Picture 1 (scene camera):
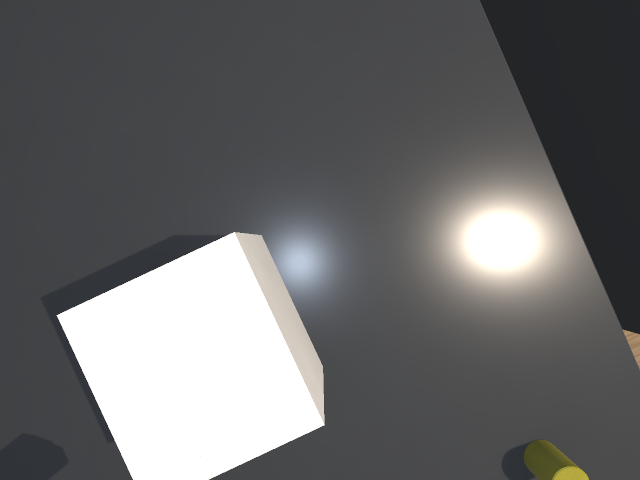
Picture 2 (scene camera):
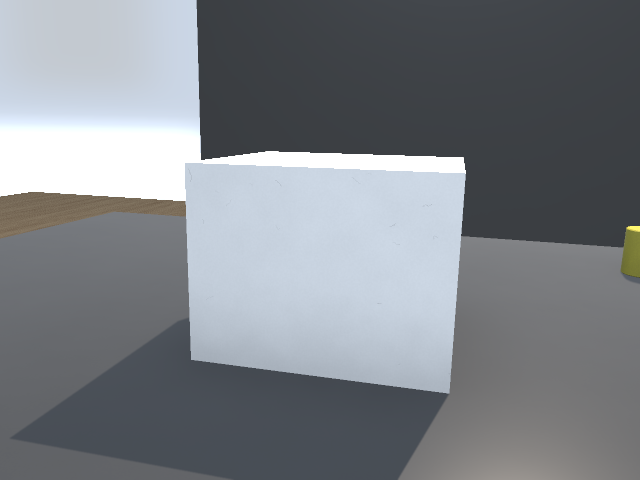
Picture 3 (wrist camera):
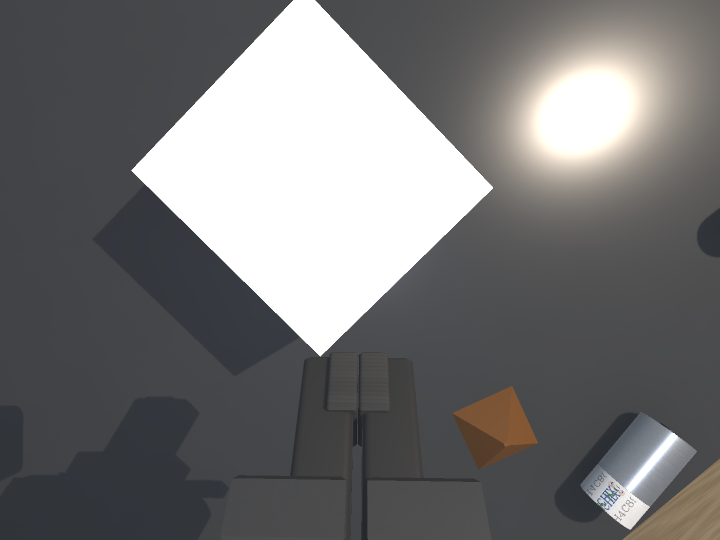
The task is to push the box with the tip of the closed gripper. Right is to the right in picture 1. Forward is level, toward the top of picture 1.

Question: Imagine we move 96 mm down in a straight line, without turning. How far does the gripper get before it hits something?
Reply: About 67 mm
